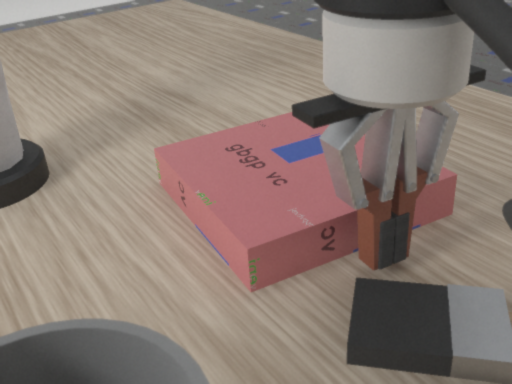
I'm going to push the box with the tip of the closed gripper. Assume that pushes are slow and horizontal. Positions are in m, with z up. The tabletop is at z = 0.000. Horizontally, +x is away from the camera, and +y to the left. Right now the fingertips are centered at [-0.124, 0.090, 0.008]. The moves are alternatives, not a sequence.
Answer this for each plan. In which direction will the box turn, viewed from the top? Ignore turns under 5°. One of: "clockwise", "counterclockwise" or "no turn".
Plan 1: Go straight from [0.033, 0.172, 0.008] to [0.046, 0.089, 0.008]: clockwise
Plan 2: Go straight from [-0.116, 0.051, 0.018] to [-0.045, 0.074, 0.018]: counterclockwise
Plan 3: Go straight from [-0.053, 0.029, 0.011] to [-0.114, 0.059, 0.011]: clockwise
